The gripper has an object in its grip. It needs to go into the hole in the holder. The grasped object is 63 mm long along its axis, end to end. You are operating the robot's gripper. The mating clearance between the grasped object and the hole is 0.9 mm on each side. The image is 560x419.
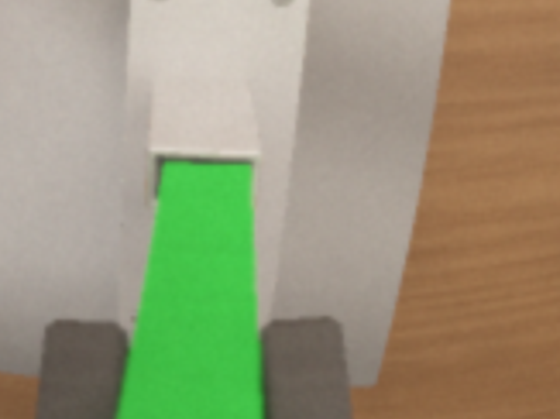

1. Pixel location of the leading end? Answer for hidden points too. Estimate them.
(208, 181)

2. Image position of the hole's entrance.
(202, 182)

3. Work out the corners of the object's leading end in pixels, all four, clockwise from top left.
(168, 165), (247, 165), (246, 196), (169, 195)

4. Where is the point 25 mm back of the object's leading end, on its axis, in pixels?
(202, 269)

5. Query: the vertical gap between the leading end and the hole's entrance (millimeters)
2.1

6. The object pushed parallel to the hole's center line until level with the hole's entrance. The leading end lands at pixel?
(207, 174)

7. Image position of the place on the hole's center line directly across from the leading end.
(203, 189)

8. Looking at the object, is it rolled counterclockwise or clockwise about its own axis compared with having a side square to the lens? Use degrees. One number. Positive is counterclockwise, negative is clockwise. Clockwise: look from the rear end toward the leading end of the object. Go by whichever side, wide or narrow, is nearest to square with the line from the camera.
3

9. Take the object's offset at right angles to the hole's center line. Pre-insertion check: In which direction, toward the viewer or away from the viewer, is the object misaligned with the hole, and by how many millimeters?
Toward the viewer, 1.5 mm

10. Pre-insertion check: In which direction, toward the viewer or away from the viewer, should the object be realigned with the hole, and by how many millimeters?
Away from the viewer, 1.5 mm

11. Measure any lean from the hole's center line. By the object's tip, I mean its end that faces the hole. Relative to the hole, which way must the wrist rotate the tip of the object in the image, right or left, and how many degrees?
Left, 3 degrees

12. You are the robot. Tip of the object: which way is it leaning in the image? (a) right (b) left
a
